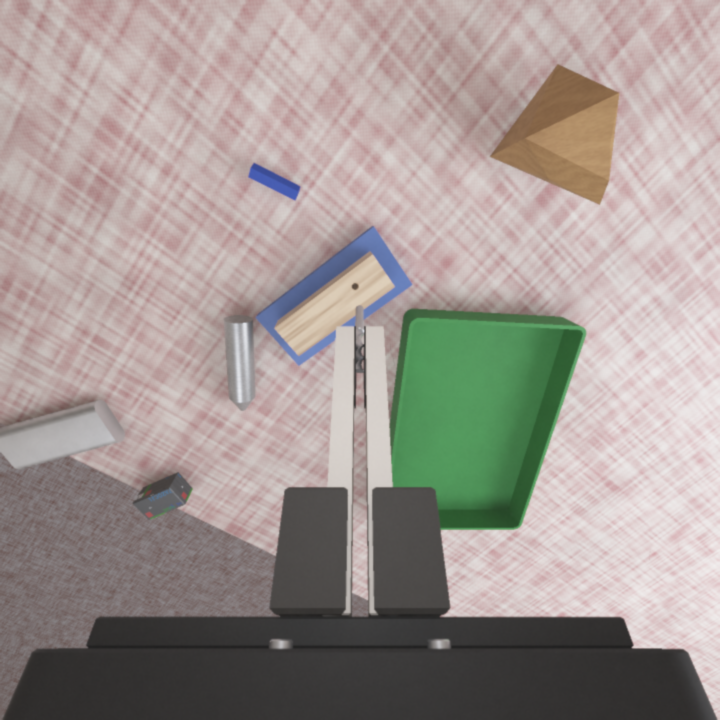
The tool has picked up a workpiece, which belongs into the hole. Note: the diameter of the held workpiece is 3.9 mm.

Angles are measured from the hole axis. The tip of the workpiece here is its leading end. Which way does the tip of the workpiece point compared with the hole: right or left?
Right

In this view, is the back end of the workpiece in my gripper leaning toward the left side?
Yes

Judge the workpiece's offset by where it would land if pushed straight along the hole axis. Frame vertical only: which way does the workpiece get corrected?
Toward the top

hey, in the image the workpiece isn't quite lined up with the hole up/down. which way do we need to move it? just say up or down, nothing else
up

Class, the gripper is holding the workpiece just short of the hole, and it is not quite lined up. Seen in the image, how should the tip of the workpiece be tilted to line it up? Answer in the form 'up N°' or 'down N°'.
down 8°

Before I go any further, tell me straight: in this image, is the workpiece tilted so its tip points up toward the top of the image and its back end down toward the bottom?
Yes

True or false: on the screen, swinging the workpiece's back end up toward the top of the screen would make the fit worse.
False
